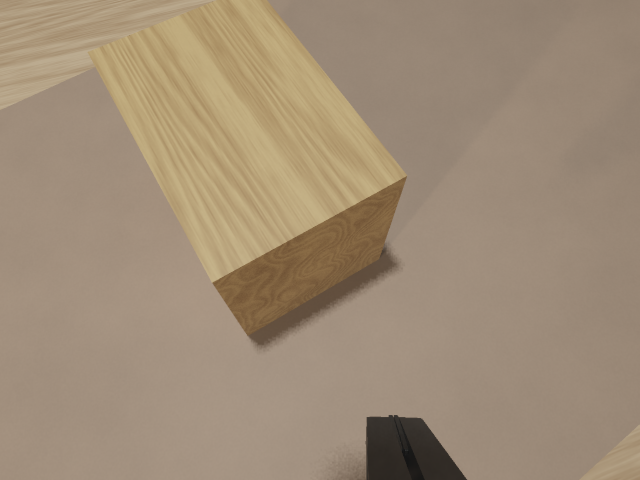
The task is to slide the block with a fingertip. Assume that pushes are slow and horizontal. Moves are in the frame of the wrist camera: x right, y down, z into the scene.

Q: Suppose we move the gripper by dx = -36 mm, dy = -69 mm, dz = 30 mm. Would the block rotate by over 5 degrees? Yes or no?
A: No
